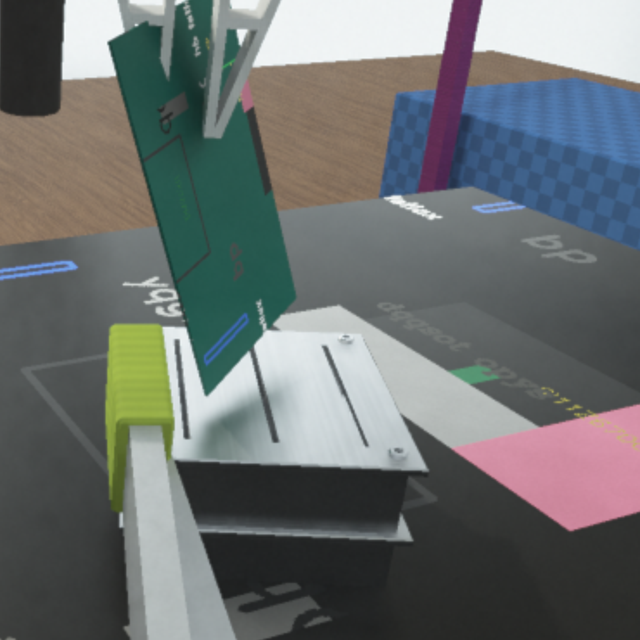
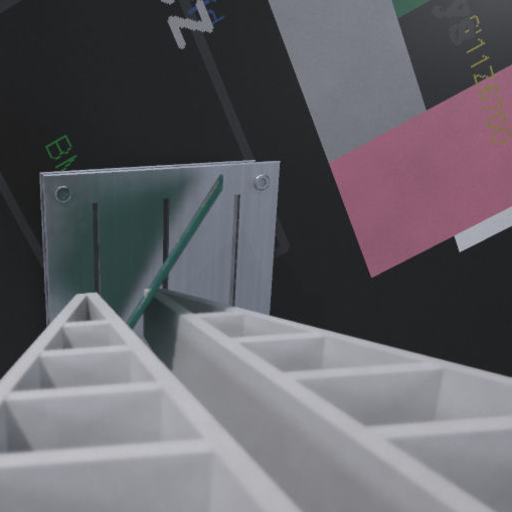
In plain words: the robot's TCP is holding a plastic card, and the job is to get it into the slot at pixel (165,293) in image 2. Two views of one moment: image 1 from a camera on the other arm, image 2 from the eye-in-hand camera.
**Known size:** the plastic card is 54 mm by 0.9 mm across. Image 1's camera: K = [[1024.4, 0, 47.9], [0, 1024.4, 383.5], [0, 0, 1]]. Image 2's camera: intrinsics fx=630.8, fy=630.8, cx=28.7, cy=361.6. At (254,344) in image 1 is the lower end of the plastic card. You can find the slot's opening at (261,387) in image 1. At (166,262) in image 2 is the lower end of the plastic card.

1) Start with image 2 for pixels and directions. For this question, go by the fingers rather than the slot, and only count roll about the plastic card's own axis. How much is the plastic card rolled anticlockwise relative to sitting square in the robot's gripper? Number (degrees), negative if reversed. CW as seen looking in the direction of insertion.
-32

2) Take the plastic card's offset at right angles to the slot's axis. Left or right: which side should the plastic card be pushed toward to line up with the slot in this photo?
right

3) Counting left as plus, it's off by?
2.1 mm

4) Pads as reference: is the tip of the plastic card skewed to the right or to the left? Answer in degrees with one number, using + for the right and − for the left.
20

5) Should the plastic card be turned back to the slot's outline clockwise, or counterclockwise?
counterclockwise

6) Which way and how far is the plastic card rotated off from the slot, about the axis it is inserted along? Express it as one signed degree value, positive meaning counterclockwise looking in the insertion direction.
-32°

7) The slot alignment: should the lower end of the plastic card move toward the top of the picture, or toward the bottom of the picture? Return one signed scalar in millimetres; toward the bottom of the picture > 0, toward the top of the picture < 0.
10.5

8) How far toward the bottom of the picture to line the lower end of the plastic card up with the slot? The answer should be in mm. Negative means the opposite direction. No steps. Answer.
10.5

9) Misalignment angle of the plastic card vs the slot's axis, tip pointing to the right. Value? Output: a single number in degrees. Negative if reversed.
18

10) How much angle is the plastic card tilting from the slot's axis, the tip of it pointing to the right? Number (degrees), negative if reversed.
18

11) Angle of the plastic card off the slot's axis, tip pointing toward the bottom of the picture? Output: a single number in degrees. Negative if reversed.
1
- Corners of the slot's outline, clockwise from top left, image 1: (247,342), (253,343), (279,441), (272,441)
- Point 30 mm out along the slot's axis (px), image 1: (275,276)
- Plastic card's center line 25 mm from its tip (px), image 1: (232,255)
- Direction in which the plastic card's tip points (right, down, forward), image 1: [0.30, 0.87, 0.40]
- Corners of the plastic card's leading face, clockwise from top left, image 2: (217,178), (220,180), (120,336), (118,335)
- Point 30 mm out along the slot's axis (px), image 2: (193,318)
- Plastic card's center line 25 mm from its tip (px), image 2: (157,277)
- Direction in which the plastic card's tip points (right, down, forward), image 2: [0.28, -0.29, 0.91]
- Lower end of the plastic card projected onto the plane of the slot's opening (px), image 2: (160,258)
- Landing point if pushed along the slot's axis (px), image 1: (251,368)
